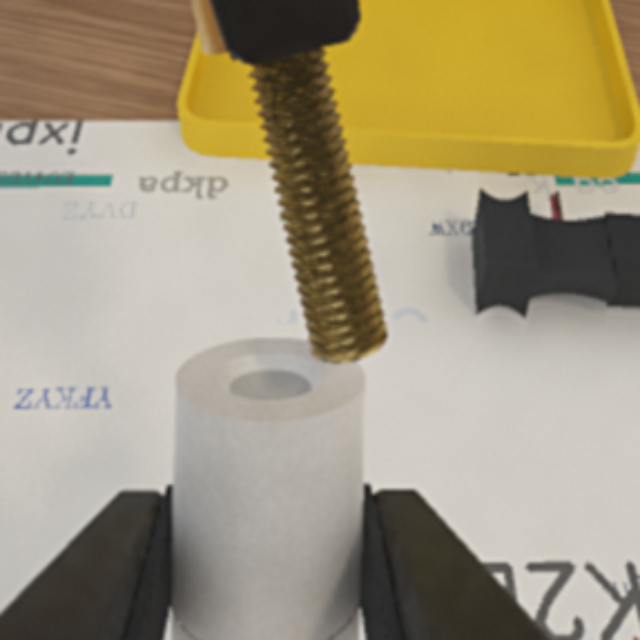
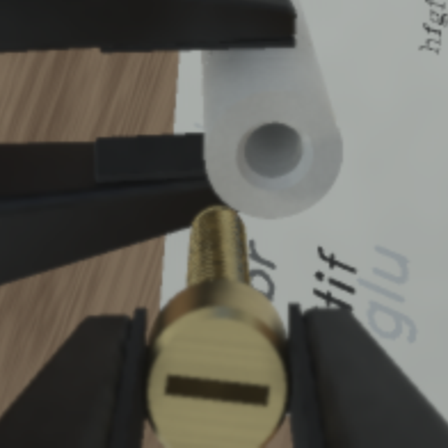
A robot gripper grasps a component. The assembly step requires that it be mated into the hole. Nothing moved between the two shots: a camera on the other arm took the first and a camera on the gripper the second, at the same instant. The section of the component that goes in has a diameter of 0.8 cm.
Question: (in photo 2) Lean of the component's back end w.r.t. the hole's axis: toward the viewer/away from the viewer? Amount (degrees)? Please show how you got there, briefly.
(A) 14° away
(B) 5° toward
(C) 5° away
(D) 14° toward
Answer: If it were straight, the component would be seen about 35° from end-on
It's seen about 21° from end-on
Its back end leans 35 - 21 = 14° toward the viewer, so its tip points away from the viewer
=> D

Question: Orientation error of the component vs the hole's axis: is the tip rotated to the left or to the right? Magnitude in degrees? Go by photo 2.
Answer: 1° right

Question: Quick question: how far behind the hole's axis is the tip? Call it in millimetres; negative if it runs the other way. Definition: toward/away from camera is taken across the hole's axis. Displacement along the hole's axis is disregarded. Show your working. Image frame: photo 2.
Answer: Photo 2: tip at (218, 233), hole at (274, 155)
Photo 1: tip at (350, 344), hole at (270, 375)
Let g be the gap along the axis, d the offset away from photo 2's camera, and s the offset to the right in photo 2
s ≈ -9.2 mm
In photo 2 it looks 8.6 mm out along the axis: 0.52 g + 0.85 d + 0.05 s = 8.6
In photo 1 it looks 2.7 mm out along the axis: 0.91 g + 0.06 d + 0.41 s = 2.7
Solving: g = 6.7 mm, d = 6.6 mm
=> 6.6

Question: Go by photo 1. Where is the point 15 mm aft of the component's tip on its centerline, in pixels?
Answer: (318, 200)

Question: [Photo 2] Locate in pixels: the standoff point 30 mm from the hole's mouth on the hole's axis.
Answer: (298, 298)

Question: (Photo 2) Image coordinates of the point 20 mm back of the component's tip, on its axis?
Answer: (217, 301)

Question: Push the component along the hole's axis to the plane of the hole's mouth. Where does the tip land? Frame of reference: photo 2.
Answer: (216, 205)

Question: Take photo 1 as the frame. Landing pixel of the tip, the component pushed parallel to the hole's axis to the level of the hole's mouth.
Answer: (349, 410)

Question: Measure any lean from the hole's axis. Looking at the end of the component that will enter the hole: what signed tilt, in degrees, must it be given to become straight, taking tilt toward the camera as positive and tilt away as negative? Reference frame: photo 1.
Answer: 3°

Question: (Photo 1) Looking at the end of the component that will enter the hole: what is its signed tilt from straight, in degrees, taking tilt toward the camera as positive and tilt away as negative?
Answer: -3°
